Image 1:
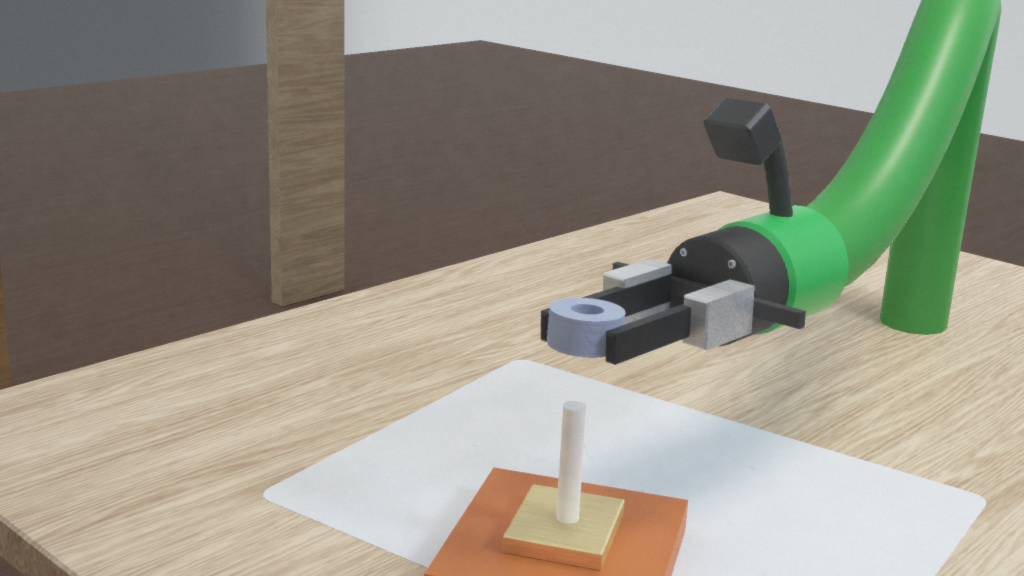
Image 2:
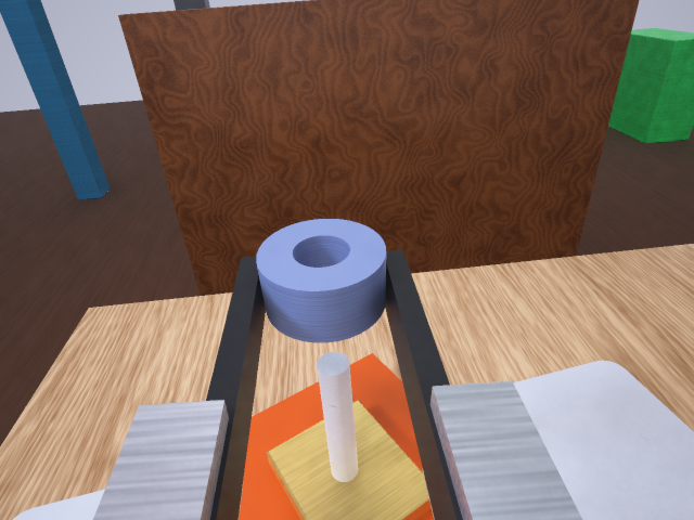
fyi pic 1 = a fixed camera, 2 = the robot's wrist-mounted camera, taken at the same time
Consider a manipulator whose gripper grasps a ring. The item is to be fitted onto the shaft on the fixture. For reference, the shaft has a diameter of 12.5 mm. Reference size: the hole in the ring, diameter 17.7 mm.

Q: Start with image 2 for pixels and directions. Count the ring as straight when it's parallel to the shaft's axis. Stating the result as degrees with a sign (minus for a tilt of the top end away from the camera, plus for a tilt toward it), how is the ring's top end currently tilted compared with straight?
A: +3°

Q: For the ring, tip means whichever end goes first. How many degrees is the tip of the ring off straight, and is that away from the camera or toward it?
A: 3°, away from the camera

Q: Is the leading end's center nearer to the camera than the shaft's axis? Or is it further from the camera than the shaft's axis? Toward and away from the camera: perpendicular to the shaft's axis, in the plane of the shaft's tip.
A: Nearer
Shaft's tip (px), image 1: (574, 405)
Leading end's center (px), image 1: (584, 345)
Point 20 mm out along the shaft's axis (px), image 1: (576, 371)
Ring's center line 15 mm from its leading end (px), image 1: (586, 318)
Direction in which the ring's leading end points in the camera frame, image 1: [-0.07, 0.96, 0.29]
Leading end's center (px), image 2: (325, 300)
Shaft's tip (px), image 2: (333, 363)
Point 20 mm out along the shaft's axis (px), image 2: (328, 322)
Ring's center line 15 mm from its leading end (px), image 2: (322, 263)
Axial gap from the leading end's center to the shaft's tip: 34 mm
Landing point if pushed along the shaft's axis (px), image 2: (333, 372)
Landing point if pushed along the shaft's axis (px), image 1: (580, 403)

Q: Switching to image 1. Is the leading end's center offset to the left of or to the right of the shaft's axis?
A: Right

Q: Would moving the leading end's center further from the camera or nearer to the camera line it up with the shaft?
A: Nearer
